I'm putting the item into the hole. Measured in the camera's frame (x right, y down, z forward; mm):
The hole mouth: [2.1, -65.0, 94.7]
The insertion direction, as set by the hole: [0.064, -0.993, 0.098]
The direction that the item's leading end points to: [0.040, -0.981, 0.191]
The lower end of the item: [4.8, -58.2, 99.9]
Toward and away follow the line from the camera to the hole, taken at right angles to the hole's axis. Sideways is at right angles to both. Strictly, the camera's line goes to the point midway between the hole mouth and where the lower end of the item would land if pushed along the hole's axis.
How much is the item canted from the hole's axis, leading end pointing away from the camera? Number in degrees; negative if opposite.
5
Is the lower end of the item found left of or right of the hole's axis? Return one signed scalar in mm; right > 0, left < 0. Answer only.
3
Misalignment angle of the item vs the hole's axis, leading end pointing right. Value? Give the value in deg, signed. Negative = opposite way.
-1
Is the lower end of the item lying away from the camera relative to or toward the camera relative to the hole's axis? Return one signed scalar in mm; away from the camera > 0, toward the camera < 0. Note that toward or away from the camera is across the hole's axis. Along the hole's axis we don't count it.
6
